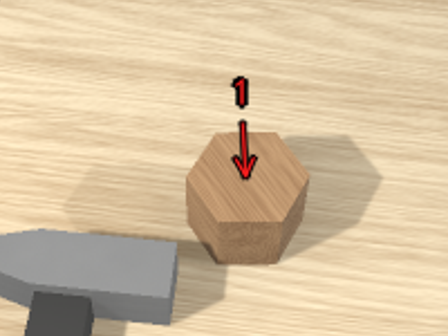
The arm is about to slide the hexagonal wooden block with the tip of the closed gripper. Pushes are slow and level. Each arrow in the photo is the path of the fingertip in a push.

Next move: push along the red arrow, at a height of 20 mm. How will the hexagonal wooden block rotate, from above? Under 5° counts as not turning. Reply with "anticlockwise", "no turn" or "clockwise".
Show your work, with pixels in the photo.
The push goes from (242, 123) to (245, 176).
In the photo, it goes mostly down.
The center of mass is at (246, 199).
The push's line passes through the center of mass.
Pushing down, through the center of mass, slides it with almost no turn.
Answer: no turn
